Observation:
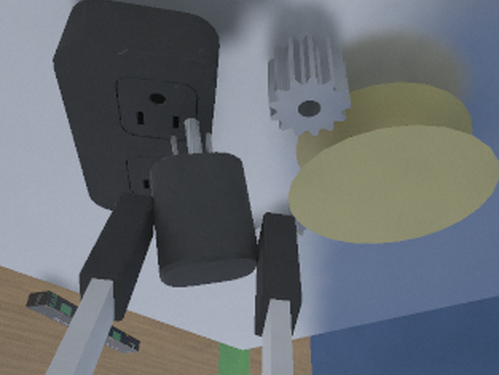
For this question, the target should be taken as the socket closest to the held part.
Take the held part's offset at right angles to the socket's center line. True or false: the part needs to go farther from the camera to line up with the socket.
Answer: False
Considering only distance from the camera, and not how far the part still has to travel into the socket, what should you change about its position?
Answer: Move it closer to the camera
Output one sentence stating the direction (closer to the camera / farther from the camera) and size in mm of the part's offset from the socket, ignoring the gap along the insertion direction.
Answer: The part is 3 mm farther from the camera.
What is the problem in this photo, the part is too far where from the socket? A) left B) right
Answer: B
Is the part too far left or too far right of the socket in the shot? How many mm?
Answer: Right, 12 mm
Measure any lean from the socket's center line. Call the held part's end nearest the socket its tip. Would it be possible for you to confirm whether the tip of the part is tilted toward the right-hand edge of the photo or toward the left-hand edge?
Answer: It is tilted toward the left-hand edge.
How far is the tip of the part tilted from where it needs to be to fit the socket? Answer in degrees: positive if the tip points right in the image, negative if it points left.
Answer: -12°
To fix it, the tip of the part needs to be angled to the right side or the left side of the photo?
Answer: It needs to be angled to the right side.
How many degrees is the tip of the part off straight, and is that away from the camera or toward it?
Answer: 6°, toward the camera
